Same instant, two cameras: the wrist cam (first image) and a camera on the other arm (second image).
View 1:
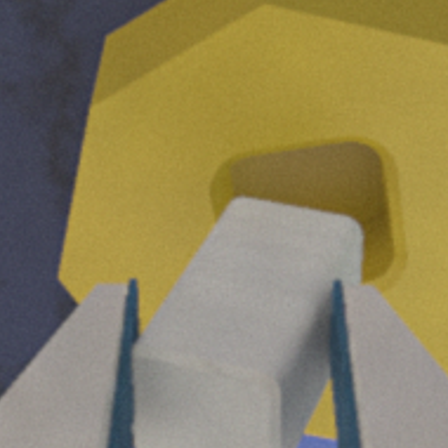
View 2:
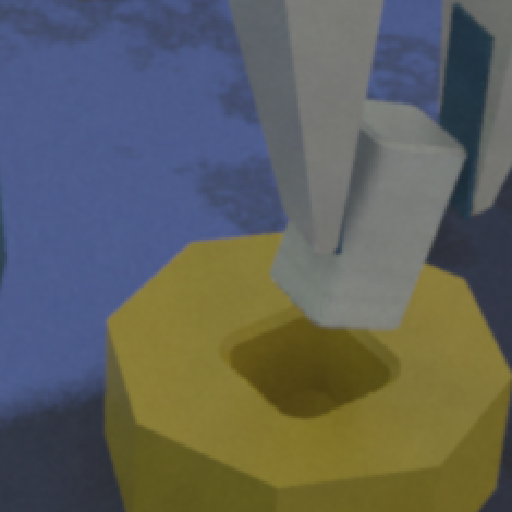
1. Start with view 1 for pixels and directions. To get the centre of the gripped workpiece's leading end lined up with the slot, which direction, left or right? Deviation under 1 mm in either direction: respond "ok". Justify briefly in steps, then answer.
Tip at (296, 260), slot at (310, 226)
Gap along the axis ≈ 10.5 mm
Pushed straight in, it lands at (292, 216)
Its miss has a component of 16.4 px left
Scale that way ≈ 8.43 px/mm
Offset = 16.4 / 8.43 = 1.9 mm
=> right
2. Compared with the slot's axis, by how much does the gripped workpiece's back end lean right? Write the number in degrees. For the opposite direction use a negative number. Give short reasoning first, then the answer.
Tip at (296, 260)
20 mm back along its center line: (234, 368)
If it were straight, that would be at (302, 361)
The difference has a component of 69.8 px left
At about 9.95 px/mm, that's 69.8 / 9.95 = 7.0 mm
Its back end leans asin(7.0 / 20) = 20° that way, so its tip points right
=> -20
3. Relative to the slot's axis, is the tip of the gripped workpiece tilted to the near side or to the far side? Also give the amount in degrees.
3 degrees to the near side
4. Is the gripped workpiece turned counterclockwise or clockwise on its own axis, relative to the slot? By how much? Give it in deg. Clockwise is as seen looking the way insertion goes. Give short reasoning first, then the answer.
Across its tip, its midline runs from (238, 249) to (355, 272)
Matched to the slot, that would run from (238, 257) to (355, 264)
So it's rolled about 10° clockwise
=> 10 degrees clockwise
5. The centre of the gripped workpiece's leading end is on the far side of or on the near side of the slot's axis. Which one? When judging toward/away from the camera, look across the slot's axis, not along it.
near side
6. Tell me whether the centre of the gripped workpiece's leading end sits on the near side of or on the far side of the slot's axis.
near side
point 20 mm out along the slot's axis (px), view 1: (318, 316)
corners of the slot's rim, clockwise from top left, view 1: (216, 166), (382, 141), (399, 283), (243, 305)
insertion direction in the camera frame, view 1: [0.00, -0.53, 0.85]
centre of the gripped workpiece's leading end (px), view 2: (332, 303)
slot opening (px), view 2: (310, 358)
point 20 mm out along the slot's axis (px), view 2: (319, 249)
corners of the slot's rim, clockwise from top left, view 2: (217, 345), (322, 300), (403, 371), (297, 419)
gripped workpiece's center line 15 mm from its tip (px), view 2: (367, 211)
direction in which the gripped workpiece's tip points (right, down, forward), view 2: [-0.32, 0.88, 0.34]
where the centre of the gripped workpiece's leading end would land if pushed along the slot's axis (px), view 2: (327, 360)
